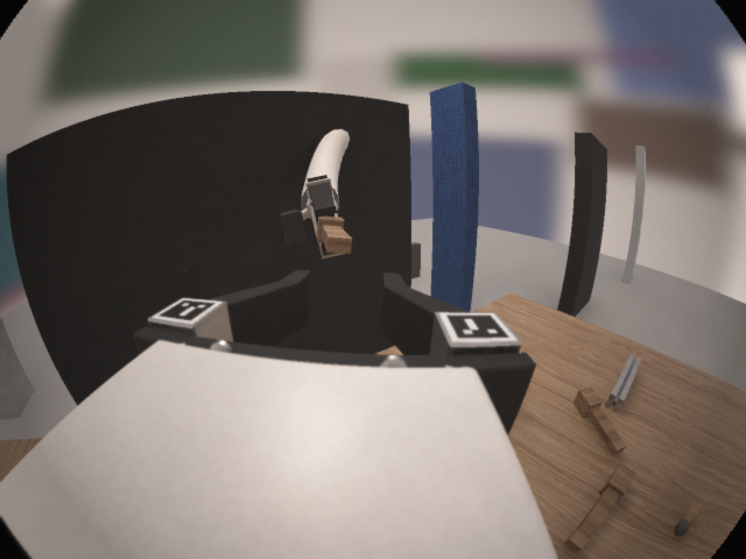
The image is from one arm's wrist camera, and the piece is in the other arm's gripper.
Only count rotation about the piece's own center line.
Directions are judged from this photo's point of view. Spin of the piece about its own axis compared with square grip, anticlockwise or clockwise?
clockwise

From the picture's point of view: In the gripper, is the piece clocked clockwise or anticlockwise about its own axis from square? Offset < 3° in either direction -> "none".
clockwise

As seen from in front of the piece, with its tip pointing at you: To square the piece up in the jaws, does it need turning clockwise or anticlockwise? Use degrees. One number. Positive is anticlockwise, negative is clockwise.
17

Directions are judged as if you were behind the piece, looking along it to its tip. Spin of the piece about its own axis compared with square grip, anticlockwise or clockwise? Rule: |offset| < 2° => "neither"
anticlockwise
